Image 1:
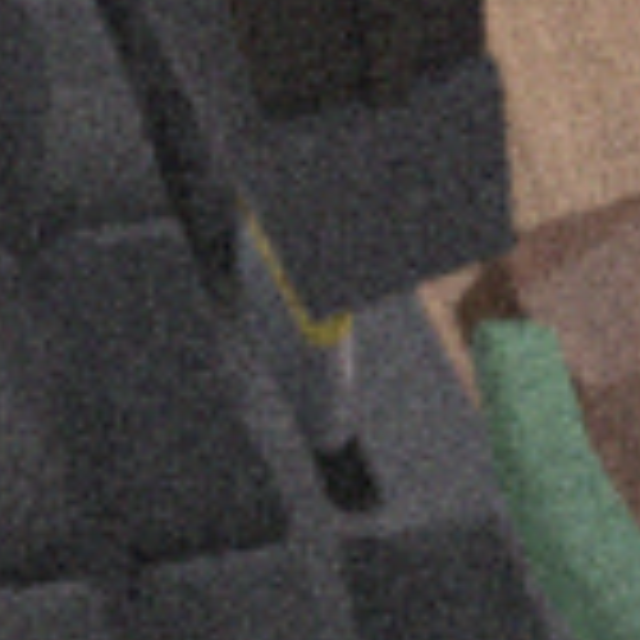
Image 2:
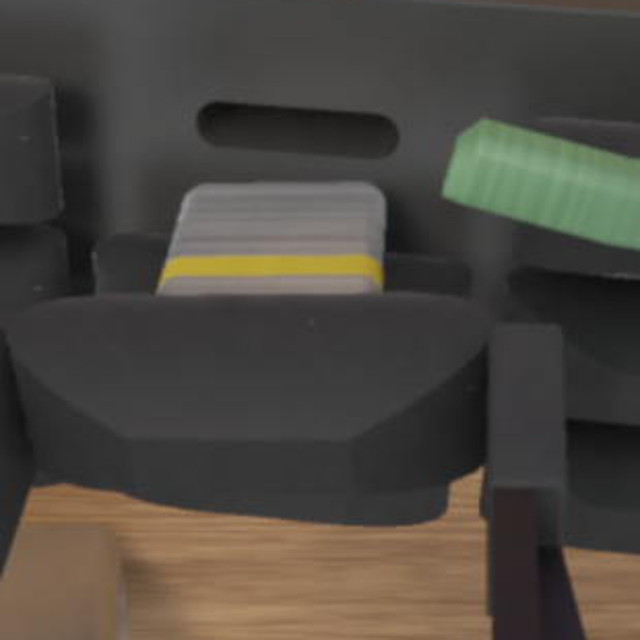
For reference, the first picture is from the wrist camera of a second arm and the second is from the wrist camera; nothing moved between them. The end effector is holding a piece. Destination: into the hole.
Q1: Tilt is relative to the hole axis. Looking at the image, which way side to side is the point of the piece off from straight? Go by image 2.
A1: Left
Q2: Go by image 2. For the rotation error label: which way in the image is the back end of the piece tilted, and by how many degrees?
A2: Right, 4.1°
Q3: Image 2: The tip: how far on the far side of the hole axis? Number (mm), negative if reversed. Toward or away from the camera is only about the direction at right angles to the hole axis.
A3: 4.6
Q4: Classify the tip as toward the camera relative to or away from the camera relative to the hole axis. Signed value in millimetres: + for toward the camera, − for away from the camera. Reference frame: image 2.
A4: -4.6
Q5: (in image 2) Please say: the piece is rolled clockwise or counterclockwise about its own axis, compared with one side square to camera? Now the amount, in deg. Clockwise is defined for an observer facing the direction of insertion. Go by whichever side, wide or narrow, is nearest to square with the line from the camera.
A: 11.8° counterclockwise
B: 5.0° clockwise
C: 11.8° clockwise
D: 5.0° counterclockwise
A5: A
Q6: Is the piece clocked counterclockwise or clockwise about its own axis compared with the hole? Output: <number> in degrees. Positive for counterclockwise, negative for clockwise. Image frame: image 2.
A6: 4.3
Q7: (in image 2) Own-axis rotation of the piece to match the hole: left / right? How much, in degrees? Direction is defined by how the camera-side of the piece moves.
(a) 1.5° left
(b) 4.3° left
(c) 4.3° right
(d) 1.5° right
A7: c
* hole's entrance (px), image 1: [330, 435]
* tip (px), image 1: [294, 375]
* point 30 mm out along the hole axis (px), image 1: [345, 228]
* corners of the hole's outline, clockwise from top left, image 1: [274, 365], [325, 357], [390, 510], [335, 519]
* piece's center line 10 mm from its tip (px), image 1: [294, 310]
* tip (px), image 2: [284, 199]
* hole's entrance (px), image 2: [297, 130]
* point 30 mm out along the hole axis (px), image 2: [261, 240]
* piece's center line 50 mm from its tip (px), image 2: [241, 466]
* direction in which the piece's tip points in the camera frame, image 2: [0.06, -0.61, 0.79]
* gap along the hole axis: 10.2 mm
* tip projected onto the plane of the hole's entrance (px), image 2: [295, 164]
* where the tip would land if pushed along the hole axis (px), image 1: [290, 441]
